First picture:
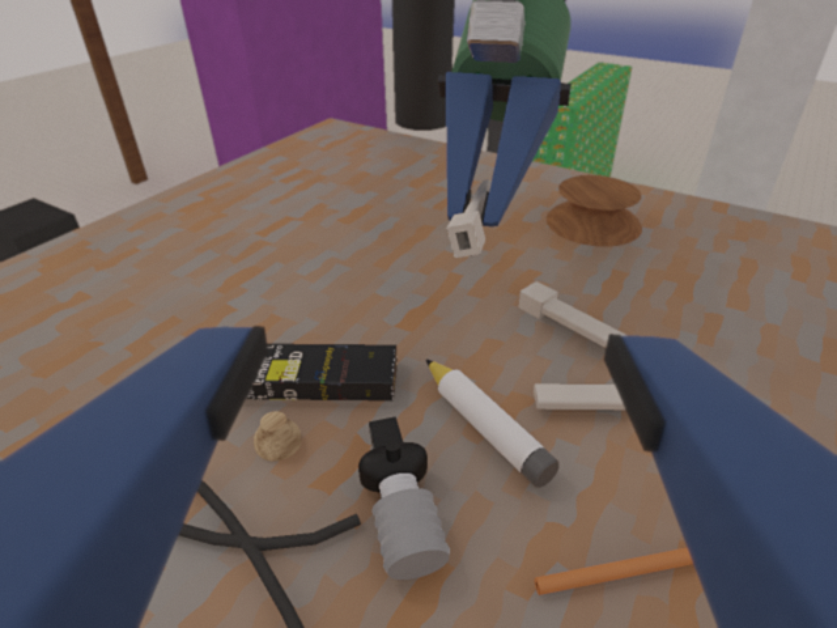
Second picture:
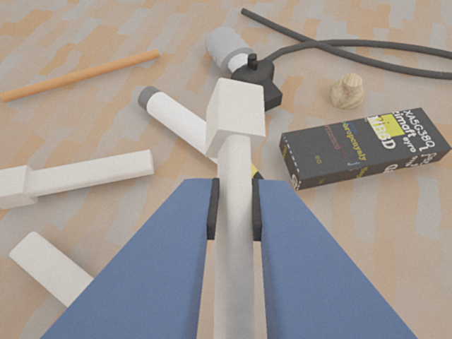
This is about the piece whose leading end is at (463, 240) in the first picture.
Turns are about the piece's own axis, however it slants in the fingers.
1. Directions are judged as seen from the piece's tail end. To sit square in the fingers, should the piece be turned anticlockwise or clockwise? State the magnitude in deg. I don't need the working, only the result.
Anticlockwise, 17°
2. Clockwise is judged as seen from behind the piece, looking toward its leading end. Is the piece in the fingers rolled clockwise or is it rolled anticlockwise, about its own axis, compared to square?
Clockwise
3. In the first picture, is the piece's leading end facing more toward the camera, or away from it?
Toward
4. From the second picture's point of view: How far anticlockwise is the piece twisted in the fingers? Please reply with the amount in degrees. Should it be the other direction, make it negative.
-17
